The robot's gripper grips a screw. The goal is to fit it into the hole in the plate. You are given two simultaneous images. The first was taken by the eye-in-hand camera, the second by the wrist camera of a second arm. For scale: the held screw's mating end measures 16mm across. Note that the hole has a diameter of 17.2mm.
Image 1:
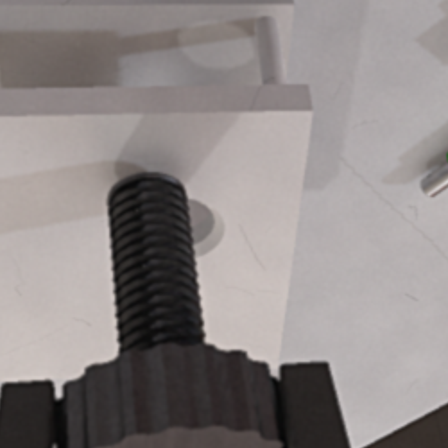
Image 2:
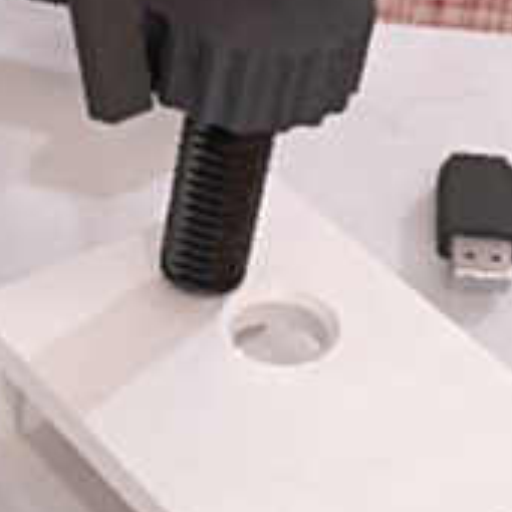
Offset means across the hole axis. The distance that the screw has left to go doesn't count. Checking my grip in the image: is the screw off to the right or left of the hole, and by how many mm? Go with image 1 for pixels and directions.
Left, 5 mm
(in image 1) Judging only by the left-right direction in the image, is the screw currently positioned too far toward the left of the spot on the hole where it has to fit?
Yes
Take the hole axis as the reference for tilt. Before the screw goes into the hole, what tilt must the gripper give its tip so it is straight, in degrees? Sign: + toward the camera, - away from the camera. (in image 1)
-3.3°
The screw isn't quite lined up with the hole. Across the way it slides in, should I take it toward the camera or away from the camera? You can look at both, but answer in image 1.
away
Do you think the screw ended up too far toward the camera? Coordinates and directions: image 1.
Yes
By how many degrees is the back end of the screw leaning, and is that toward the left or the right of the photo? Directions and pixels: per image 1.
2.9°, toward the right.
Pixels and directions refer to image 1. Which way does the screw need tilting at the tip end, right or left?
Right
